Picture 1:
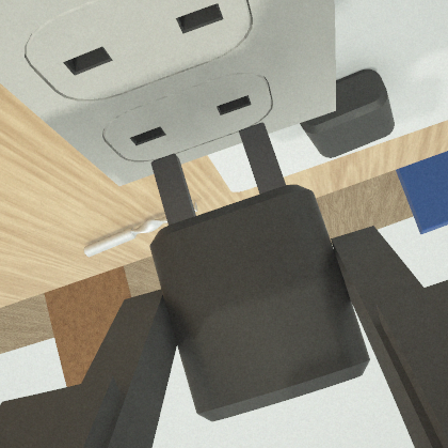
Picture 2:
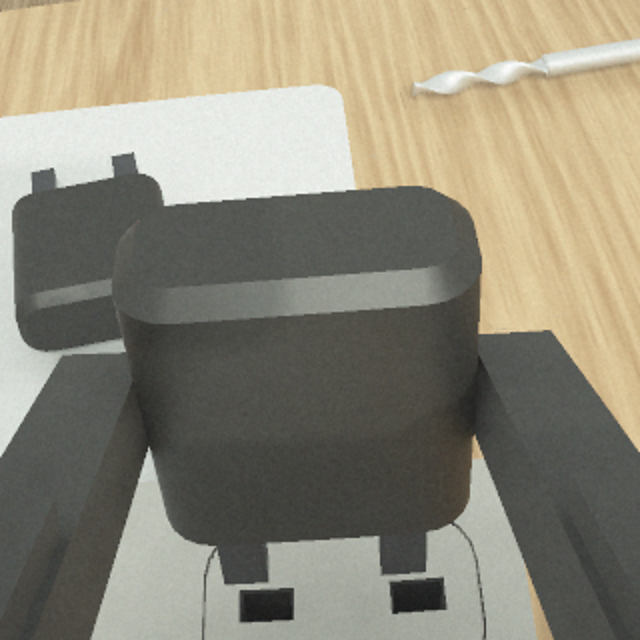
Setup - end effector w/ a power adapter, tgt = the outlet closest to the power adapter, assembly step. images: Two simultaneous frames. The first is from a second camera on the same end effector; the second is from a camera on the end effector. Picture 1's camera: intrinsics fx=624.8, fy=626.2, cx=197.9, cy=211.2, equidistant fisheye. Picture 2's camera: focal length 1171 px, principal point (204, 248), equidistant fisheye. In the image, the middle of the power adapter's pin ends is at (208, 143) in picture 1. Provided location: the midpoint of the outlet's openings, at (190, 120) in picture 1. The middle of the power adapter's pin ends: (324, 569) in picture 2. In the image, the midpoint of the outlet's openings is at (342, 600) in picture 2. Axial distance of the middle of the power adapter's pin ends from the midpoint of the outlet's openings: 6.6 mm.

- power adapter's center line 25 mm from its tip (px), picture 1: (239, 242)
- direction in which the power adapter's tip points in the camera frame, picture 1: [-0.28, -0.92, 0.29]
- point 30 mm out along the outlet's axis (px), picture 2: (333, 473)
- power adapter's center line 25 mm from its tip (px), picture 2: (314, 458)
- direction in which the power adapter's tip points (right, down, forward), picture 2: [0.13, 0.76, 0.64]
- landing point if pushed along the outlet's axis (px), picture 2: (327, 594)
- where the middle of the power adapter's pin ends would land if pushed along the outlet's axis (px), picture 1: (200, 119)
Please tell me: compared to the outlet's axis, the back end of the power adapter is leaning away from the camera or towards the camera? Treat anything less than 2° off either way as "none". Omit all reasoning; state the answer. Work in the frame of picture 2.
none
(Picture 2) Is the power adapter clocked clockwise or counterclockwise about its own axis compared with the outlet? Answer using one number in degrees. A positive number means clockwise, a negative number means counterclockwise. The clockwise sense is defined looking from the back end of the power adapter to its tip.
0
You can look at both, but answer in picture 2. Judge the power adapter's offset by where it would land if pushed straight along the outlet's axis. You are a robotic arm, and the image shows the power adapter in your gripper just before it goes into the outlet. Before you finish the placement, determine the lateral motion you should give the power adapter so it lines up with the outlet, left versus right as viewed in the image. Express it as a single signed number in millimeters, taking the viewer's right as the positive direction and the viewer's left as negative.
+2.1 mm
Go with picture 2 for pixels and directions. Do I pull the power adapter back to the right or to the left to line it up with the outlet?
right
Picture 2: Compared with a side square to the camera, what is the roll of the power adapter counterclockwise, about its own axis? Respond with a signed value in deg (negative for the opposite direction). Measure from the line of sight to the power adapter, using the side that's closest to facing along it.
-2
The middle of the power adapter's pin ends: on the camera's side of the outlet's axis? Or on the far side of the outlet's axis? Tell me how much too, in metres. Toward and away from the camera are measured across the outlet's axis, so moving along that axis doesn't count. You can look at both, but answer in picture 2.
0.0013 m to the far side
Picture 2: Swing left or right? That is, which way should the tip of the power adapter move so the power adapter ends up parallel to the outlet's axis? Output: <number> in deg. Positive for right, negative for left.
0
